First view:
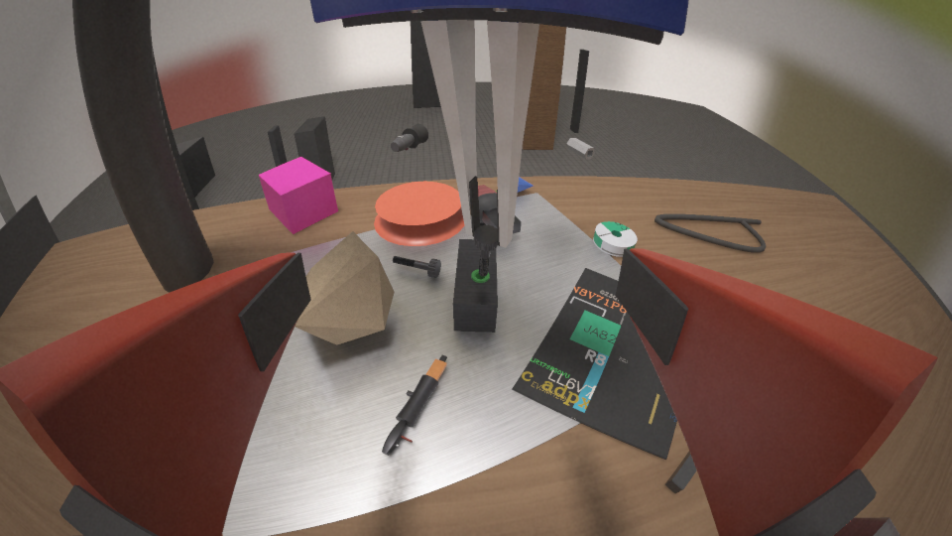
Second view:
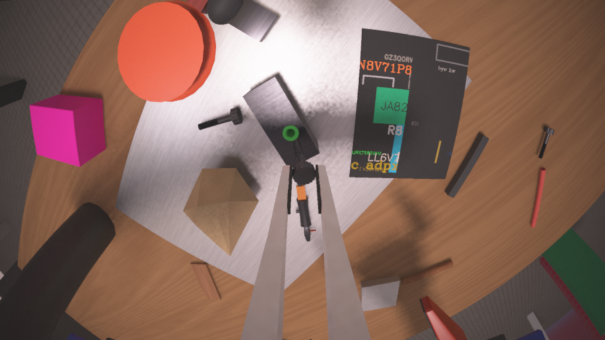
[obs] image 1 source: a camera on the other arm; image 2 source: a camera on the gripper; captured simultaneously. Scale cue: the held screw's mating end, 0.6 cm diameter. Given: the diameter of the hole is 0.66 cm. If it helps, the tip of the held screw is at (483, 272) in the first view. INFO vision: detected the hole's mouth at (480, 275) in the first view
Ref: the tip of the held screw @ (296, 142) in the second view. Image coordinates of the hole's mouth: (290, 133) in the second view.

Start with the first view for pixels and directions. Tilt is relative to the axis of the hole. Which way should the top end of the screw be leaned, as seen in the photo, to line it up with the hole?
Left
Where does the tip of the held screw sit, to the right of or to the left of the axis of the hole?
Right
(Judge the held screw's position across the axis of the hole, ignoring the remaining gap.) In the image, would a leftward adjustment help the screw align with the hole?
Yes
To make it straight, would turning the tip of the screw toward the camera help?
Yes
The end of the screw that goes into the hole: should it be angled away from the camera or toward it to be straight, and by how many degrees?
Toward the camera, 15°
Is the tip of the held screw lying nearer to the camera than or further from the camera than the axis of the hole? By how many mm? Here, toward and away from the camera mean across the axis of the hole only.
6 mm nearer
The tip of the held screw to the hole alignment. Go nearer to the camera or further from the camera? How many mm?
6 mm further
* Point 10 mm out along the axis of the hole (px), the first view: (480, 263)
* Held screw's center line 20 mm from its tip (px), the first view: (485, 254)
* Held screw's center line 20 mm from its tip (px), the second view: (300, 158)
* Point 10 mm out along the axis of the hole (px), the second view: (290, 137)
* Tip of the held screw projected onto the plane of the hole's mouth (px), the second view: (296, 139)
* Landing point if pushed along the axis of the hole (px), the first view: (482, 281)
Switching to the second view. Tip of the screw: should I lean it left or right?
Right.
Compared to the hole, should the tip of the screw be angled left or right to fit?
Right.
